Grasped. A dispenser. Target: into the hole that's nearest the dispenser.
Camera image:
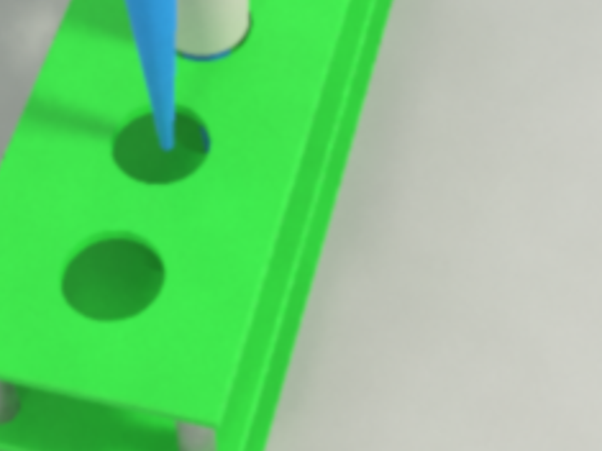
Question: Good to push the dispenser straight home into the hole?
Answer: Yes. It's lined up and straight, so guide it straight in.
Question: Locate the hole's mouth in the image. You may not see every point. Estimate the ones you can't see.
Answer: (160, 142)
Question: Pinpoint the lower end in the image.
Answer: (166, 144)
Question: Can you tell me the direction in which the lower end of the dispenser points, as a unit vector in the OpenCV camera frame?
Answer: [0.00, 0.61, 0.79]
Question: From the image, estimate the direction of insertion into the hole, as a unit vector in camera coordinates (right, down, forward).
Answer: [0.02, 0.60, 0.80]
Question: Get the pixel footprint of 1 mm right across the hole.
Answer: 7.4
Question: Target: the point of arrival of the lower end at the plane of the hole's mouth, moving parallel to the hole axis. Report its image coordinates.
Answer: (167, 145)
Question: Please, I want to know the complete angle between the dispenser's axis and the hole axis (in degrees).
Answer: 1.3 degrees
